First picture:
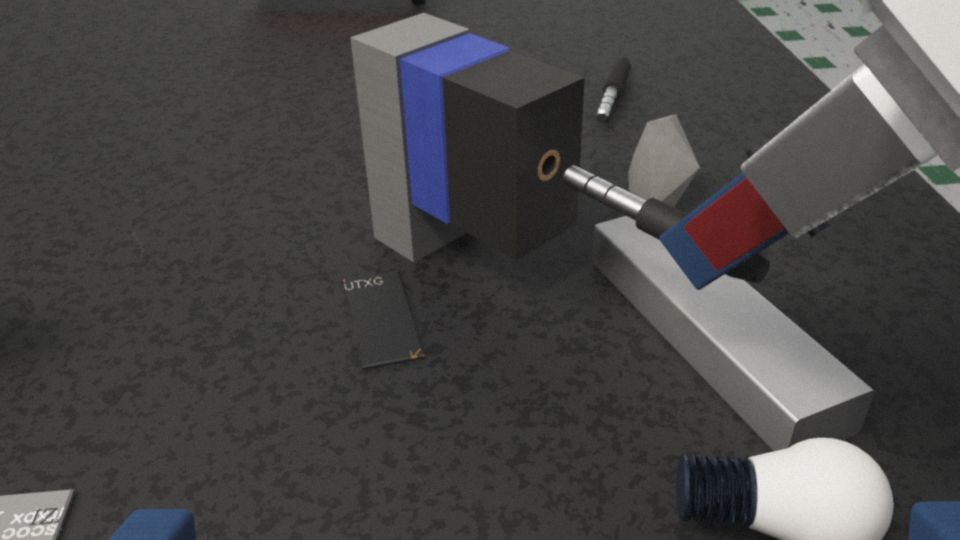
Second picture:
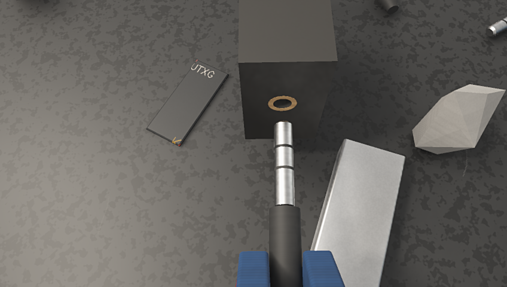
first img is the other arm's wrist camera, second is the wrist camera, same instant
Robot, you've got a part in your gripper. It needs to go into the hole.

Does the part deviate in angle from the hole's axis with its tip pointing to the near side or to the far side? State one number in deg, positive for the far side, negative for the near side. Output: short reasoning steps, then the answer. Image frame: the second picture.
If it were straight, the part would be seen about 62° from end-on
It's seen about 63° from end-on
Its rear end leans 63 - 62 = 1° to the far side, so its tip points to the near side
=> -1

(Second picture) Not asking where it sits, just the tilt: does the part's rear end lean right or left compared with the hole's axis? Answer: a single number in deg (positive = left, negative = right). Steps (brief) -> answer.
Tip at (283, 123)
50 mm back along its center line: (285, 277)
If it were straight, that would be at (290, 276)
The difference has a component of 4.4 px left
At about 3.45 px/mm, that's 4.4 / 3.45 = 1.3 mm
Its rear end leans asin(1.3 / 50) = 1° that way, so its tip points right
=> 1
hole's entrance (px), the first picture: (548, 165)
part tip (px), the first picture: (568, 174)
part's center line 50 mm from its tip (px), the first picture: (705, 243)
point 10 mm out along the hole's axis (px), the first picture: (573, 176)
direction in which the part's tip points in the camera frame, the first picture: [-0.67, -0.44, 0.59]
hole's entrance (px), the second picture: (282, 103)
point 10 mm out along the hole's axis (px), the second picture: (283, 128)
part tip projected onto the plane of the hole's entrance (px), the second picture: (282, 103)
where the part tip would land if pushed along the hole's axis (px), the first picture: (548, 165)

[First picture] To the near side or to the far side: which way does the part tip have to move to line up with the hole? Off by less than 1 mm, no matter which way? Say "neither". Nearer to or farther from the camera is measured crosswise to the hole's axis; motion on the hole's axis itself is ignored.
neither
